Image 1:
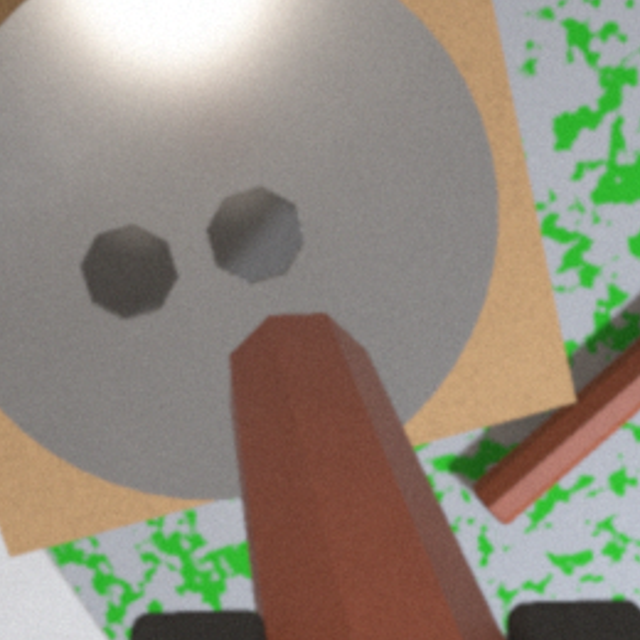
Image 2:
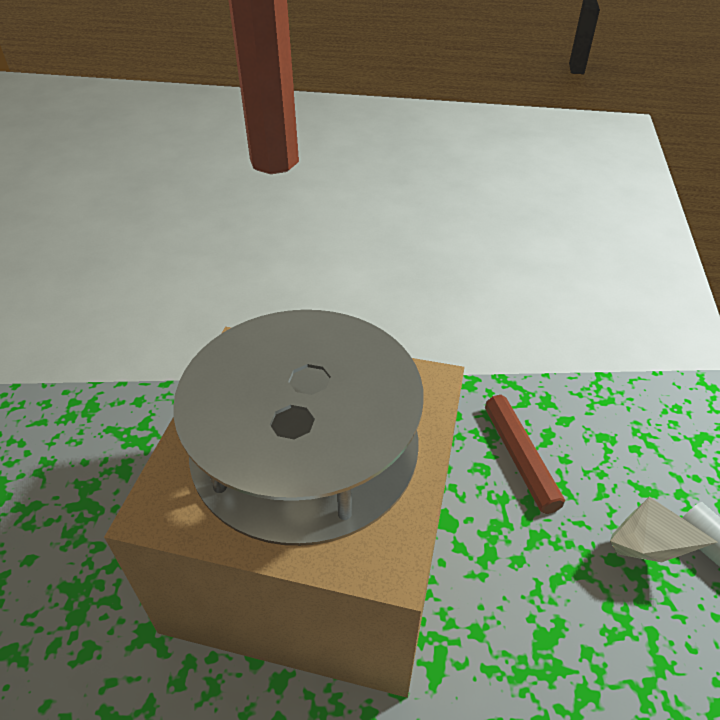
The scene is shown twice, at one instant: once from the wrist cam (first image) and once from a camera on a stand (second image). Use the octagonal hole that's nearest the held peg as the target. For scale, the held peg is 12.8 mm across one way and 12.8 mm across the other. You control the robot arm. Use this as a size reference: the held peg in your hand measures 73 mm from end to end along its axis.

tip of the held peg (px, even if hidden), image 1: [297, 376]
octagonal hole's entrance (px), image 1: [255, 235]
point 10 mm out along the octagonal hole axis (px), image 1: [259, 249]
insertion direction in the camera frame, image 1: [-0.02, -0.32, 0.95]
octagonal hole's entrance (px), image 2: [309, 379]
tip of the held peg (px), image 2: [274, 163]
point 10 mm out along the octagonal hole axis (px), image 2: [308, 360]
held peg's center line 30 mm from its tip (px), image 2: [262, 51]
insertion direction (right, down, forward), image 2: [0.00, 0.70, 0.71]
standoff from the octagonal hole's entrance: 86.9 mm
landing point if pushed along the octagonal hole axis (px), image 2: [296, 377]
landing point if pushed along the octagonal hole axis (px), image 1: [245, 207]
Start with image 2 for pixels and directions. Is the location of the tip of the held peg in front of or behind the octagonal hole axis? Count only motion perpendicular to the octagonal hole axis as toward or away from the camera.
behind
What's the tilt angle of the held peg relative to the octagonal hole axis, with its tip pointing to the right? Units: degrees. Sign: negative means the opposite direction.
0
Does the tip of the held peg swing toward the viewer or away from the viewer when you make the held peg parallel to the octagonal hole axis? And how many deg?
0°
